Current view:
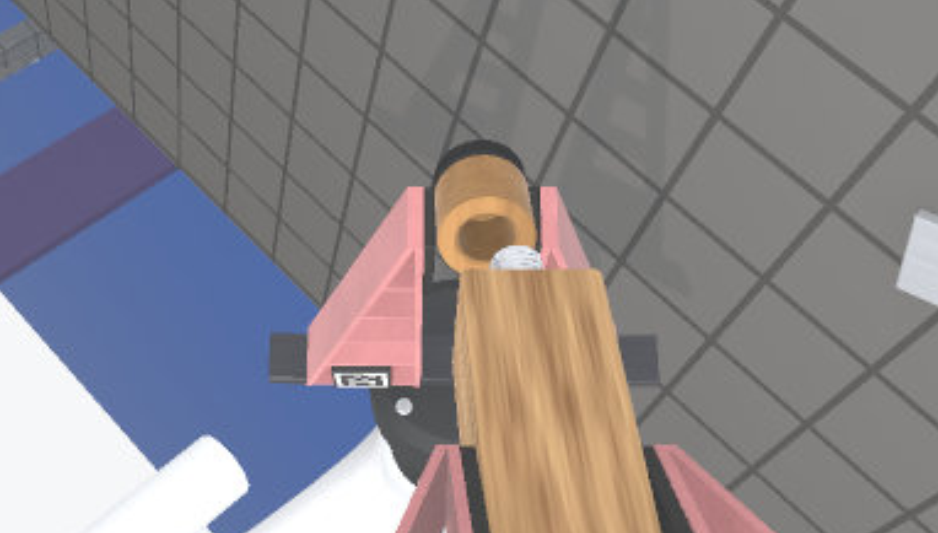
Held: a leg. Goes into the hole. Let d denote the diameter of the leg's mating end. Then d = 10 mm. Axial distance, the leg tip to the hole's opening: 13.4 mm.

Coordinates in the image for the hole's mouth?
(486,239)
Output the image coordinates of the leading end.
(515,264)
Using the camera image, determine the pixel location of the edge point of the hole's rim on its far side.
(490,263)
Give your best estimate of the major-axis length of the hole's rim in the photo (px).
58
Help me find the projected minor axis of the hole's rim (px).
47
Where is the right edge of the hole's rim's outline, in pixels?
(515,235)
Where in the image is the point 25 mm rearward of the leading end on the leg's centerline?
(530,358)
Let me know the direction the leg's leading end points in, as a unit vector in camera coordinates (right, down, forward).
[0.02, -0.66, 0.75]
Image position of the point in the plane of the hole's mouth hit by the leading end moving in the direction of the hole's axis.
(509,225)
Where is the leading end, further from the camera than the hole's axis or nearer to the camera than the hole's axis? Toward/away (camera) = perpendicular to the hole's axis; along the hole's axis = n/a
nearer
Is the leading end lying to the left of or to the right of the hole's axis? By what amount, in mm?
5 mm right
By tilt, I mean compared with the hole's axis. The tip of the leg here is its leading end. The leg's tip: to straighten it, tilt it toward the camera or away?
Away, by 5°.
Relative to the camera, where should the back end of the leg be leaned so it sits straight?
Toward the camera
